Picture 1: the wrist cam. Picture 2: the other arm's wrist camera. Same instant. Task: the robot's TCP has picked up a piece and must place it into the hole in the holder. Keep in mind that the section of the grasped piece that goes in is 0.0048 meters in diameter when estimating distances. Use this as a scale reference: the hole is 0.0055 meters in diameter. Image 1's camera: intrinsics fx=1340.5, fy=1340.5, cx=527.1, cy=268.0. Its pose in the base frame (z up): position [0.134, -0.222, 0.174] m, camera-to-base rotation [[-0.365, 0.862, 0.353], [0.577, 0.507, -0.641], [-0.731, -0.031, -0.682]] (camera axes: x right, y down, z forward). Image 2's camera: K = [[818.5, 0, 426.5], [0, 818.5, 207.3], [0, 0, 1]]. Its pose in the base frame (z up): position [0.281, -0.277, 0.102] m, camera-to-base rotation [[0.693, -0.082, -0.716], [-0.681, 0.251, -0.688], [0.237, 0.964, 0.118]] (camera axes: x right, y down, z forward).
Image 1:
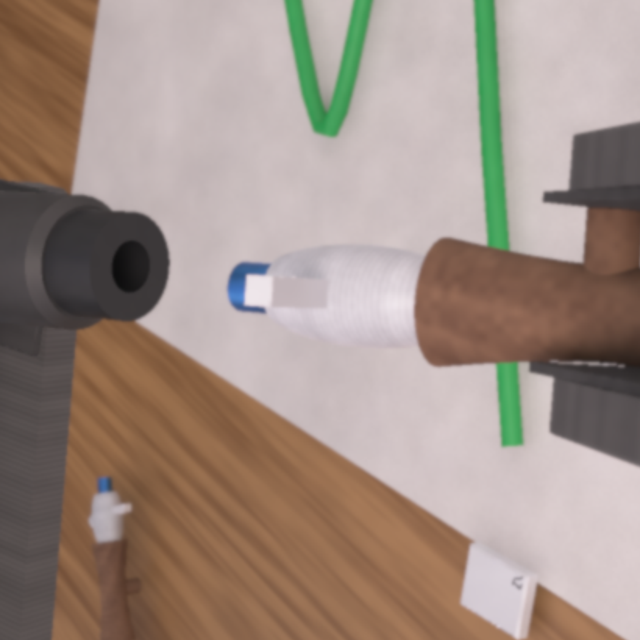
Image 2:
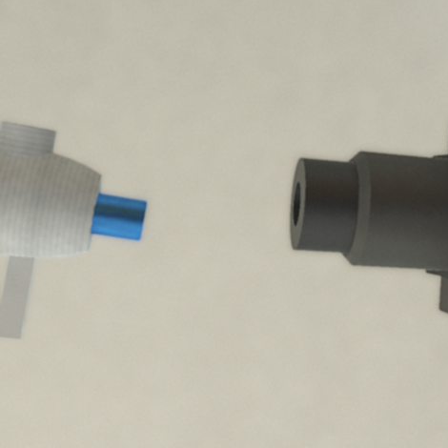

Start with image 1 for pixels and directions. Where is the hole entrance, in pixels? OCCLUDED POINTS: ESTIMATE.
(131, 266)

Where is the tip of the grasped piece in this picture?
(241, 286)

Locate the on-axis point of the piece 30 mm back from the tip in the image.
(532, 308)

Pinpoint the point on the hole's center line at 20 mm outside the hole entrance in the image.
(285, 279)

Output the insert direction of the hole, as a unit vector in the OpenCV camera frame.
[-0.88, -0.06, 0.47]

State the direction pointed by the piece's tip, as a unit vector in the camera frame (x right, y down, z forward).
[-0.93, -0.06, 0.37]

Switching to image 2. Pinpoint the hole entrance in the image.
(296, 203)

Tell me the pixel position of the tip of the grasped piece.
(144, 221)

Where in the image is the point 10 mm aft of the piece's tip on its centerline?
(50, 206)

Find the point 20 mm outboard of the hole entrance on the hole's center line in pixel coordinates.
(122, 191)

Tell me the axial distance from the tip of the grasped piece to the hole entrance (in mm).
17.4 mm

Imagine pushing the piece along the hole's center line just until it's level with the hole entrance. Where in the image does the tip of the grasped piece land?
(295, 230)

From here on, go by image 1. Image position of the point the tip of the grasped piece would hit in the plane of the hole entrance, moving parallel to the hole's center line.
(107, 275)

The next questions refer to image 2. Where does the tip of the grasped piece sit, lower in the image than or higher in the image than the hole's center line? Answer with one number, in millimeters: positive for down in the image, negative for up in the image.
3.3

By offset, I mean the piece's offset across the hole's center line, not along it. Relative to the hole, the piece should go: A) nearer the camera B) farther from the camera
B

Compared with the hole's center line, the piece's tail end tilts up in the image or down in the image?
Up
